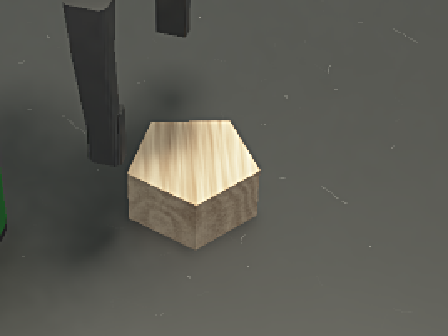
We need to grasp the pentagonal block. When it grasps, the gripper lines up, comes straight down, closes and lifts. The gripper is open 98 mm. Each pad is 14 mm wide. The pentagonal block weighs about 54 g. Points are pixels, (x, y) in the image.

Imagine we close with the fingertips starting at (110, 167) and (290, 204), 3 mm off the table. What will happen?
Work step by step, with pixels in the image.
Way in: clear.
The fingers overlap it by 28 mm from their tips.
Width at the pads: 60 mm
Once gripped, the pads press on it about 20° from head-on.
Weight: about 54 g
Center of mass: (192, 180), 10 mm horizontally from the middle of where it's gripped
The pads can hold that.
Answer: It's held firmly, and lifts cleanly.
